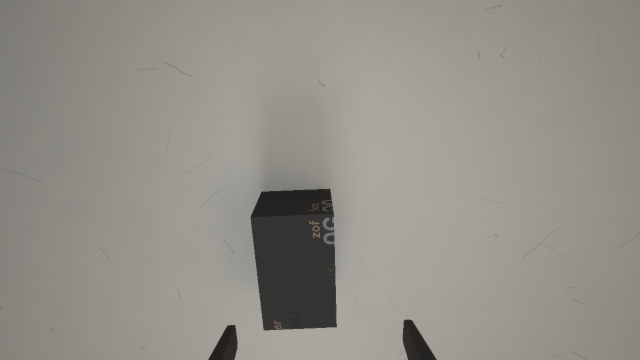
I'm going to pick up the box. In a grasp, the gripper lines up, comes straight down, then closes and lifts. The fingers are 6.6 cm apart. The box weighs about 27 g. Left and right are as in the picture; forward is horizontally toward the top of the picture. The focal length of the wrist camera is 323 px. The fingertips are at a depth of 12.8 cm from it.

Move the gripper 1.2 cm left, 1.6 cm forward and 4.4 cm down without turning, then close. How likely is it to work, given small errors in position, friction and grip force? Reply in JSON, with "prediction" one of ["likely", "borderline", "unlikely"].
{"prediction": "borderline"}
